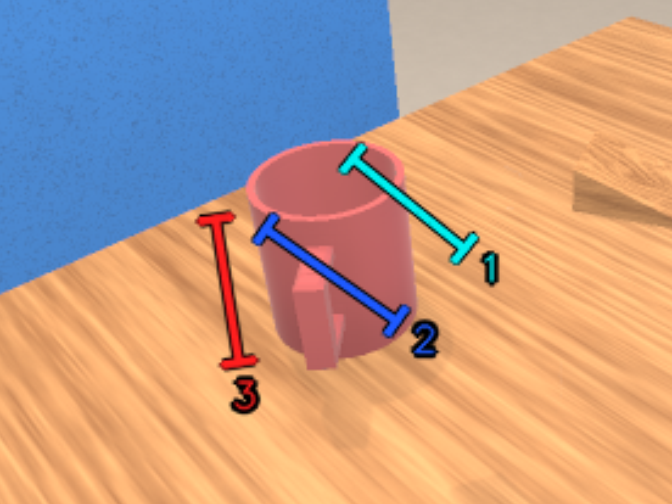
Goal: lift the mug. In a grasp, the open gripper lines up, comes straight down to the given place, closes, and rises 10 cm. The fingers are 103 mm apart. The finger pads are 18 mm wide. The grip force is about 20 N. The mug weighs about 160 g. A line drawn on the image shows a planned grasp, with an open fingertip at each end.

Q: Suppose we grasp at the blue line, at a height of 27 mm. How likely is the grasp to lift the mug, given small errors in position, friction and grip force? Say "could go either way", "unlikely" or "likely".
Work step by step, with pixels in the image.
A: Open fingertips: (265, 229) and (396, 321)
Way in: clear.
The fingers overlap it by 48 mm from their tips.
Width at the pads: 68 mm
Once gripped, the pads press on it head-on.
Weight: about 160 g
Center of mass: (336, 264), 4 mm horizontally from the middle of where it's gripped
The pads can hold that.
Answer: likely
